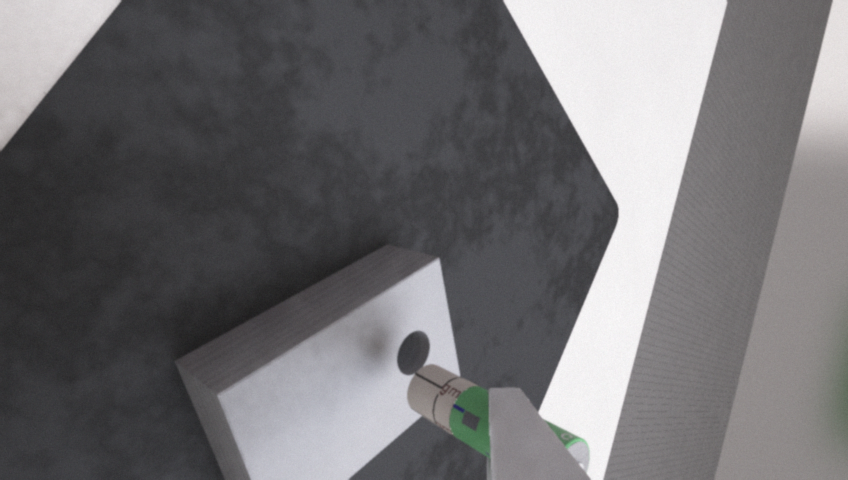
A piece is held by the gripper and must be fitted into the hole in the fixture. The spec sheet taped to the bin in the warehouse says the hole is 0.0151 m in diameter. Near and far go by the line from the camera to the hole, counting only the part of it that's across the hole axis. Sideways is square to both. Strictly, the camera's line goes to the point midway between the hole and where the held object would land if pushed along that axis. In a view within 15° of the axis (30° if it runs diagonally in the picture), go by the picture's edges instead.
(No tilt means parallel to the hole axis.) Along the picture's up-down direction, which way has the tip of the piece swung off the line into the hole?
Upward

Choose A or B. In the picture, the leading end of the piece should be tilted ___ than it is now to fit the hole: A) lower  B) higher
A

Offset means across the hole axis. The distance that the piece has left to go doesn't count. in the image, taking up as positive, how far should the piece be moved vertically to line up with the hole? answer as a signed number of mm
+8.0 mm

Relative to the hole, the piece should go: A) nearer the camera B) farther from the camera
B

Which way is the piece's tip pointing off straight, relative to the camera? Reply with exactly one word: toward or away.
away

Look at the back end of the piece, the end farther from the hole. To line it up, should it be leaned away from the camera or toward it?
Away
